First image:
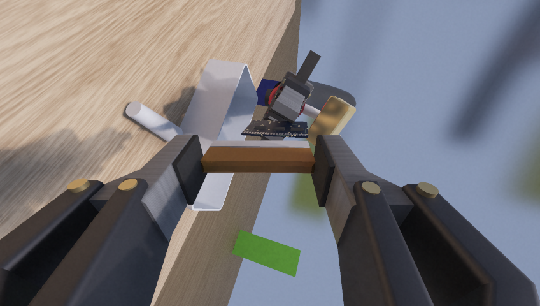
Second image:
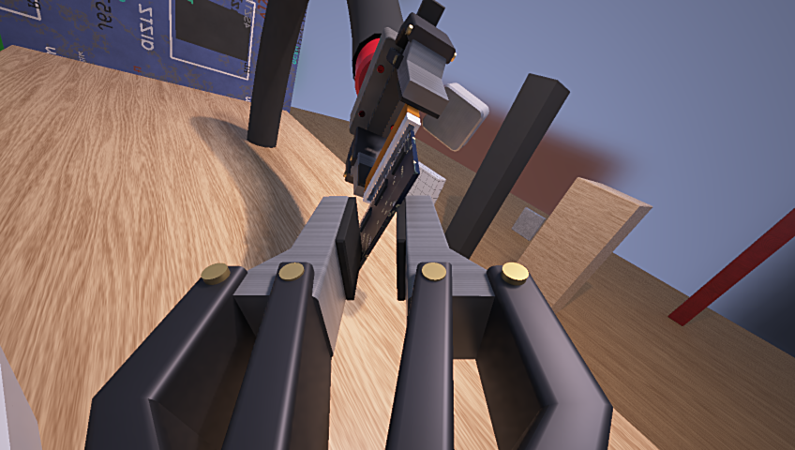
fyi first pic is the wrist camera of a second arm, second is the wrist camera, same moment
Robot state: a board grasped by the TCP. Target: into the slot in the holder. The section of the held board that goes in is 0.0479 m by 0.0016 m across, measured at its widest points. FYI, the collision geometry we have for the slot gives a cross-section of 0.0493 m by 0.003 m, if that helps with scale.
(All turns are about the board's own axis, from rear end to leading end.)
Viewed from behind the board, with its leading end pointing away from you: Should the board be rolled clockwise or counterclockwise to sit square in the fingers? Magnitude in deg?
counterclockwise, 29°

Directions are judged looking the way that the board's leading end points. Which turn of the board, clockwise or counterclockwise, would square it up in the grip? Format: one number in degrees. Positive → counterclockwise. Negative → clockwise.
29

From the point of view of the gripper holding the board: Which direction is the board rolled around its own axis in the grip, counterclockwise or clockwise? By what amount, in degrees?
clockwise, 29°

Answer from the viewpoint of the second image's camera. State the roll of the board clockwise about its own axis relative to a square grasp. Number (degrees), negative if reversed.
29
